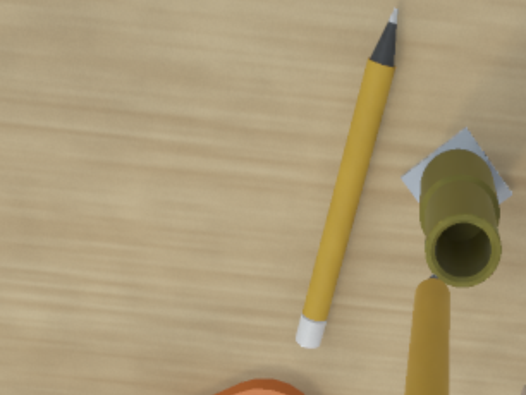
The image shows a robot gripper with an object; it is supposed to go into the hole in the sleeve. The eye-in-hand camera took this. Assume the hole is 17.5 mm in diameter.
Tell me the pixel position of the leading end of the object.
[433, 275]
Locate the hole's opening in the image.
[463, 251]
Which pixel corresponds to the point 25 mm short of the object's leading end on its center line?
[431, 304]
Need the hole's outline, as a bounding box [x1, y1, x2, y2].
[434, 223, 491, 278]
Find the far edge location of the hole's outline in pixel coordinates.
[464, 278]
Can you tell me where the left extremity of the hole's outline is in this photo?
[434, 253]
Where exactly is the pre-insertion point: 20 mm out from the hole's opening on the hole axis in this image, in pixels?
[465, 274]
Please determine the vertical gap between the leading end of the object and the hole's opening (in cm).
0.4
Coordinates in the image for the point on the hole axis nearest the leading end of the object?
[463, 255]
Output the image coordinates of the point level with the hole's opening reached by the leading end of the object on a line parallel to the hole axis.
[433, 271]
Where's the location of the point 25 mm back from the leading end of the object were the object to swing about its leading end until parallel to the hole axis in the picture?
[434, 305]
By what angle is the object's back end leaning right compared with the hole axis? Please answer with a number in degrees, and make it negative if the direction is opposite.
-1
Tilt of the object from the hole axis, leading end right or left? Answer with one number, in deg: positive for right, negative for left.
1
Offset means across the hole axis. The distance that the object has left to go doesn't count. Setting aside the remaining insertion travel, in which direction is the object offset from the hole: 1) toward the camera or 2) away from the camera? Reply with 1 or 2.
2
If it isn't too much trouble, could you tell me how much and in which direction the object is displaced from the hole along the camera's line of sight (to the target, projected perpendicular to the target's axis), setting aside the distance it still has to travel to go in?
6 mm away from the camera
